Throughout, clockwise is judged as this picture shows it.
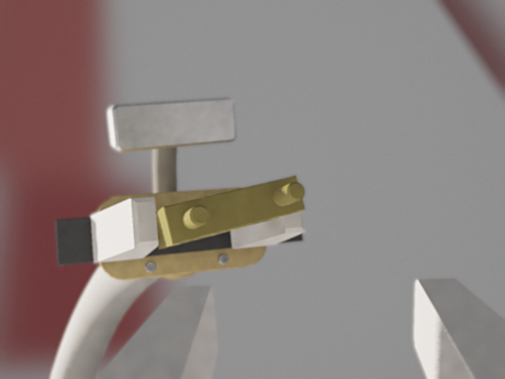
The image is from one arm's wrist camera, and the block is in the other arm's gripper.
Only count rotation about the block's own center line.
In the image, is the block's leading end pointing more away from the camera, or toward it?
Toward
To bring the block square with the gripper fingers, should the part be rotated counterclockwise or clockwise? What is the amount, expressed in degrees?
9 degrees clockwise
